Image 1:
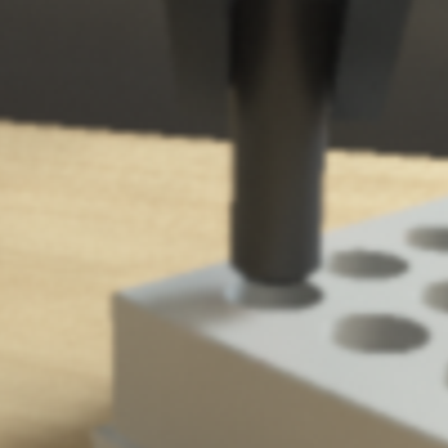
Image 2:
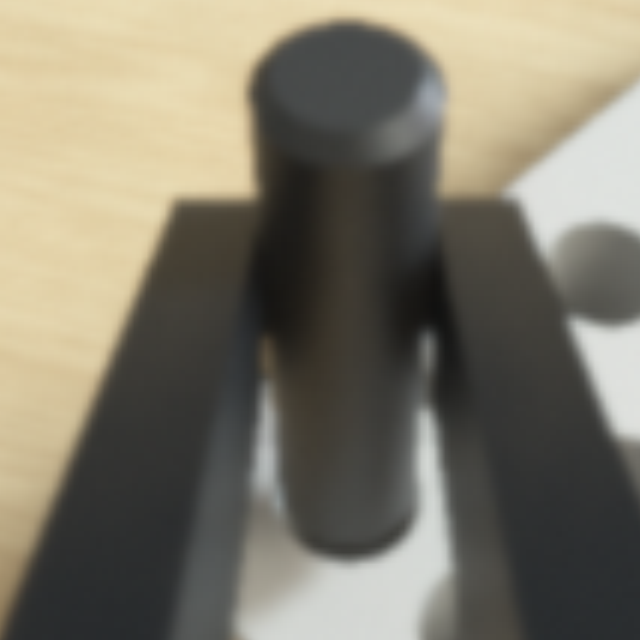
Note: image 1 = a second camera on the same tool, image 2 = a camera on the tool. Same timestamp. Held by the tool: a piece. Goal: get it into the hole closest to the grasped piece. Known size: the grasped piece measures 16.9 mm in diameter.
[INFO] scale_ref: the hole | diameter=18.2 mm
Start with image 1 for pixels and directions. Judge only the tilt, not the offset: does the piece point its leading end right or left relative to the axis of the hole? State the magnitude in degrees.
0 deg
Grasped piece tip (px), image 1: [274, 274]
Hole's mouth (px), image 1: [275, 293]
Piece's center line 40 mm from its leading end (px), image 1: [281, 54]
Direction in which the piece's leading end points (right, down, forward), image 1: [-0.03, 0.98, 0.18]
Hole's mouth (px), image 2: [349, 496]
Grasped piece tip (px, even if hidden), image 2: [346, 488]
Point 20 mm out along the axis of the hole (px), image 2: [349, 413]
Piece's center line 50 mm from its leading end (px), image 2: [346, 233]
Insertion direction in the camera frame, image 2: [0.00, 0.62, 0.78]
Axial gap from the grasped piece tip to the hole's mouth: 4.2 mm
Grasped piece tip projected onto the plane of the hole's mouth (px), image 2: [346, 505]
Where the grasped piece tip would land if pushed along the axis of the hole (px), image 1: [274, 295]
